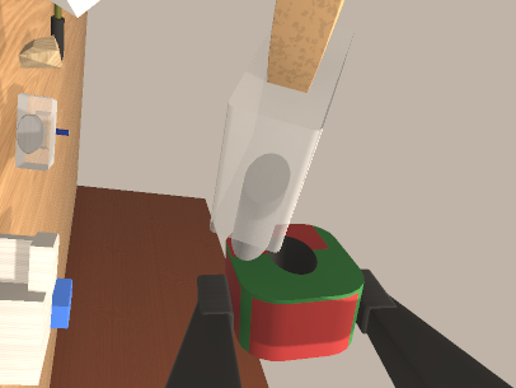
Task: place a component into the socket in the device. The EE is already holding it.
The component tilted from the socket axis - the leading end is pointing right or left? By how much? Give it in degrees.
Left, 9 degrees
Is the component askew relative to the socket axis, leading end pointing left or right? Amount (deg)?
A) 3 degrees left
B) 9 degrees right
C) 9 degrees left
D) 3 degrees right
C
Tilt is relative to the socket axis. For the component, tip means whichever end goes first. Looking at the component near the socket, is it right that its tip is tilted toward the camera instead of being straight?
No
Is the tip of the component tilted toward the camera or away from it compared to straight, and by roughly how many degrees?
Away from the camera, 20°
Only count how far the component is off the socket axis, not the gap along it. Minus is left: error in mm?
-9.7 mm
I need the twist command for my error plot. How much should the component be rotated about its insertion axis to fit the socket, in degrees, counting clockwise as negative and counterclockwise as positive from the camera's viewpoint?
28°
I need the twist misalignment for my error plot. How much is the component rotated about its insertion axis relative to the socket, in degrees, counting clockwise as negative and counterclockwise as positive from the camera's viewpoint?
-28°
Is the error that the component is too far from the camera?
No
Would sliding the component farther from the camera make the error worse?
No
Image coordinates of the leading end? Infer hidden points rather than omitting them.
(251, 236)
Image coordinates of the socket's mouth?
(291, 253)
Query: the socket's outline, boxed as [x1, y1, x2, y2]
[267, 236, 317, 274]
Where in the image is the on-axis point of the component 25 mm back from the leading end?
(273, 153)
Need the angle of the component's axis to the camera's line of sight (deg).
41 degrees
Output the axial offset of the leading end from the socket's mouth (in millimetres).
5.2 mm
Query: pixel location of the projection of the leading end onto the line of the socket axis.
(293, 235)
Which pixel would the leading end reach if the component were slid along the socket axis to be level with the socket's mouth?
(250, 255)
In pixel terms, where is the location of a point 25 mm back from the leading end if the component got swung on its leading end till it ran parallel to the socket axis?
(257, 130)
